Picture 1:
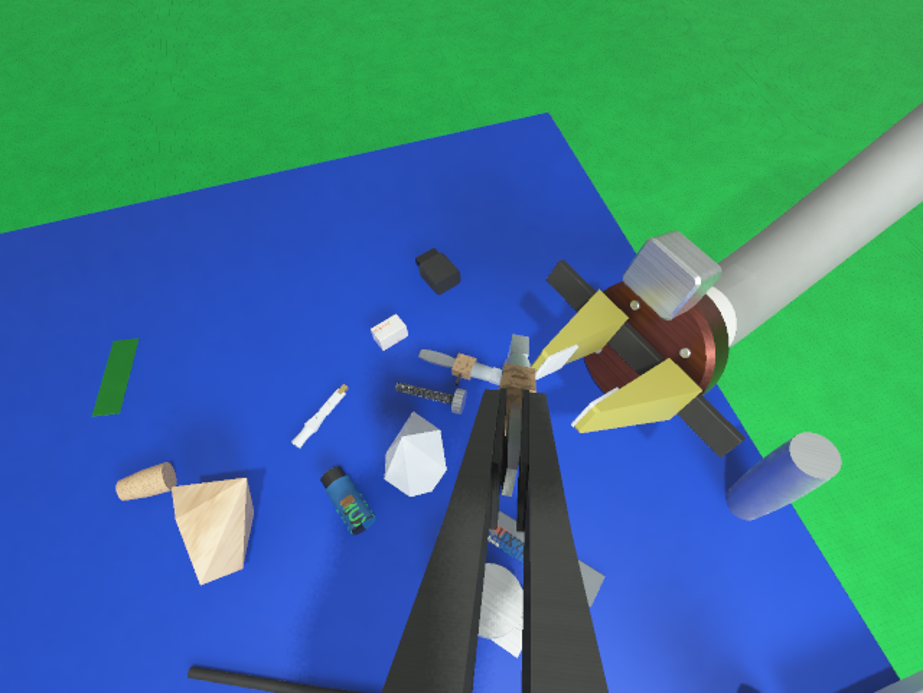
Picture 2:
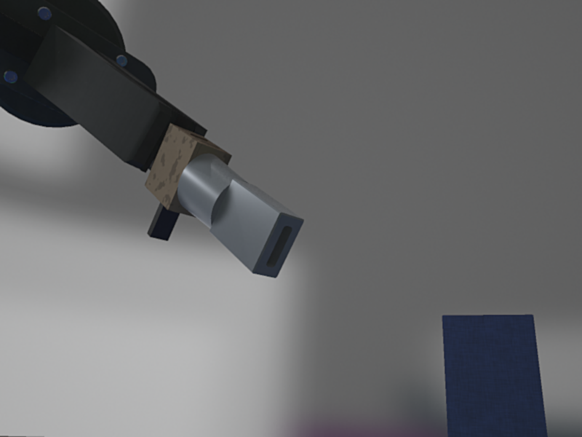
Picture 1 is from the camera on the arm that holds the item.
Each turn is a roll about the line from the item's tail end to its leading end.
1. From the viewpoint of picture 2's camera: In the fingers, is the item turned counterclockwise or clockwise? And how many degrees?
counterclockwise, 7 deg
